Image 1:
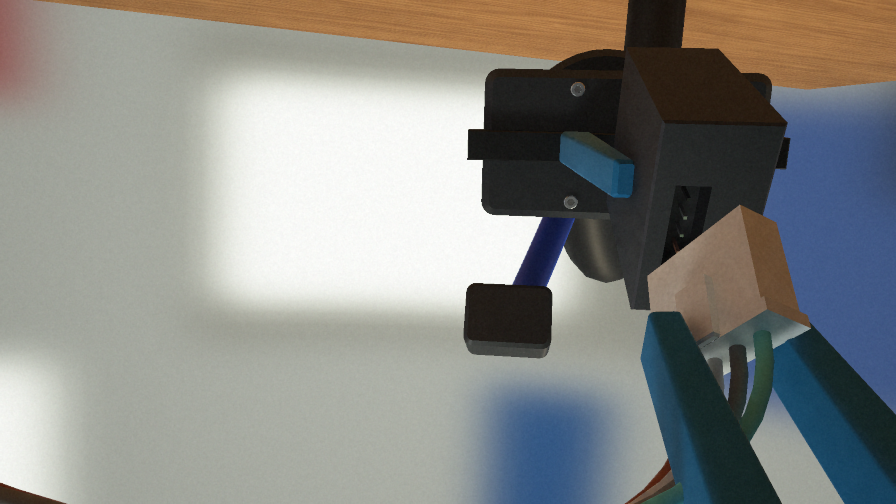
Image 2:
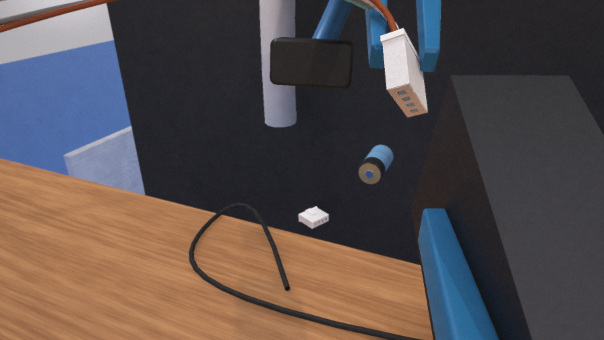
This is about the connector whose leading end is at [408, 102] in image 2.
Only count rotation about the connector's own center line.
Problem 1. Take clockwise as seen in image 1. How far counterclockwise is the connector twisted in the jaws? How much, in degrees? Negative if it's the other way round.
-26
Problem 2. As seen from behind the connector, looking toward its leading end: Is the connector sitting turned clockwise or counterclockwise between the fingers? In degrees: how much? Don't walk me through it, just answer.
26° clockwise
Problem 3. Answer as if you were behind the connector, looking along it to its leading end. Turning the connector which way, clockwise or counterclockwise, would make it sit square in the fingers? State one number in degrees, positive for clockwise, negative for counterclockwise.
-26
